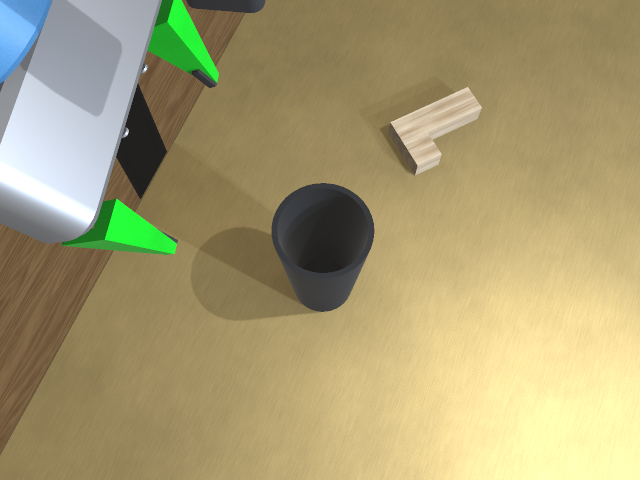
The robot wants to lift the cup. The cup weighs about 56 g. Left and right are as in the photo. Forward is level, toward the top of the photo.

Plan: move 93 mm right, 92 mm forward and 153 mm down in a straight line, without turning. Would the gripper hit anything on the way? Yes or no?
Yes
